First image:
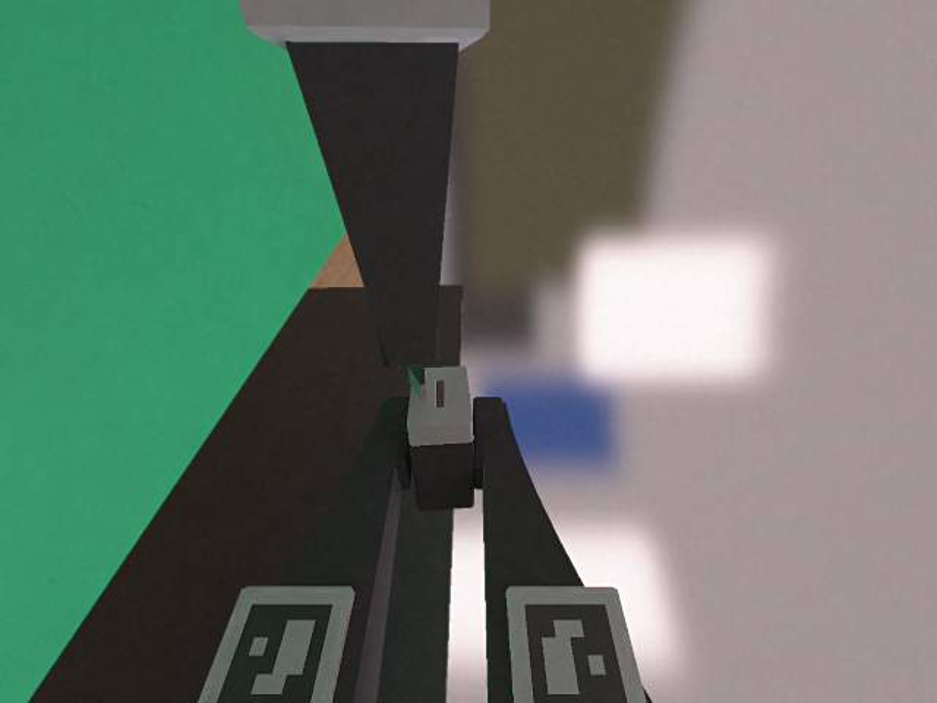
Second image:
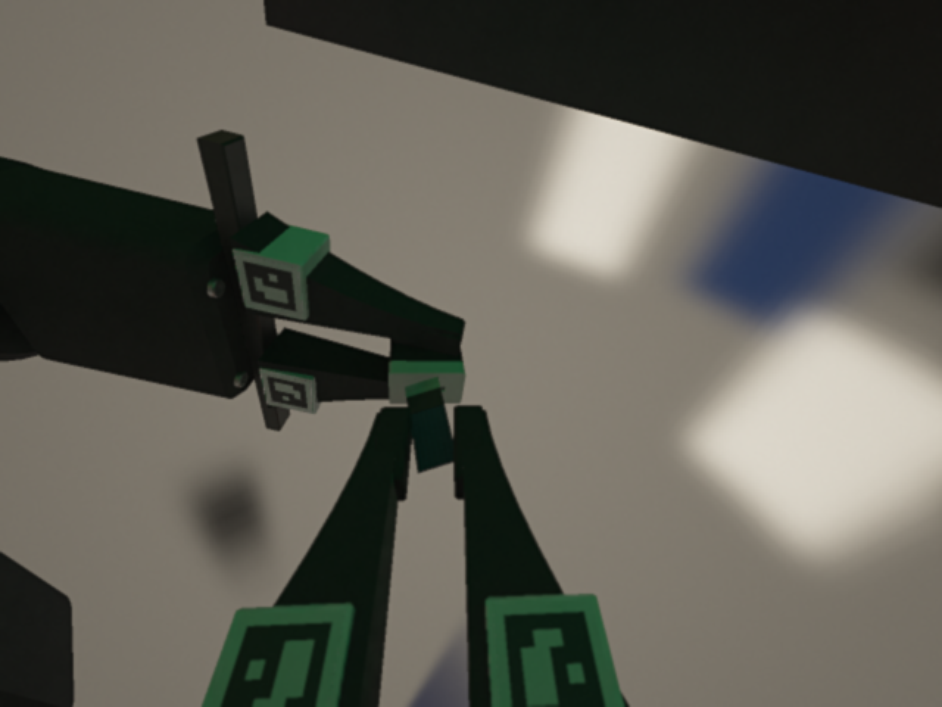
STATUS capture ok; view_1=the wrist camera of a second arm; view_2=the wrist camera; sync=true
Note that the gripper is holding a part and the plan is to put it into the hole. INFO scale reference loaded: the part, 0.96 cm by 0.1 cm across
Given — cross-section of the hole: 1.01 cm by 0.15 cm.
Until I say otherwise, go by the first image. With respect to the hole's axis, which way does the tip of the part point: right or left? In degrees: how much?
0°
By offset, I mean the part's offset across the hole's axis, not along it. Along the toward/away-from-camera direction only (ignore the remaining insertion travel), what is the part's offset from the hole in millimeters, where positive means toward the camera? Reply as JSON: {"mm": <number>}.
{"mm": 1.5}
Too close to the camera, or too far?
Too close.
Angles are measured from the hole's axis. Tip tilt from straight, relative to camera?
6° toward the camera.
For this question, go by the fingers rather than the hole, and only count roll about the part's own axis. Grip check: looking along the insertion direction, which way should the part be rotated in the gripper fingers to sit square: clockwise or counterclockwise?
Clockwise
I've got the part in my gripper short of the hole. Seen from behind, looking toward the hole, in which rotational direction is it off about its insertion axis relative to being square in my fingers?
Counter-clockwise
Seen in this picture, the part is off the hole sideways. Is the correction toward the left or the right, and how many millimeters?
Toward the right, 4.7 mm
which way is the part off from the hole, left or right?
left
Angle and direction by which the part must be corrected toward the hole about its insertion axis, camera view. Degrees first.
19° clockwise
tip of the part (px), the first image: (417, 391)
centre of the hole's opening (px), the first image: (439, 392)
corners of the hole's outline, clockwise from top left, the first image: (436, 380), (443, 379), (443, 406), (436, 406)
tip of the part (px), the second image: (421, 382)
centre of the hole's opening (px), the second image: (426, 389)
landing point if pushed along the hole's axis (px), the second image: (421, 378)
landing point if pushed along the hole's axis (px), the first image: (418, 398)
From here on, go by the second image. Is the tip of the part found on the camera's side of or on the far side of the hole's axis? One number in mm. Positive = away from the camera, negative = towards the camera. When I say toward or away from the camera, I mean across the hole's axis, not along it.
-4.7
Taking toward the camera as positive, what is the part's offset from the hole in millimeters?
4.7 mm
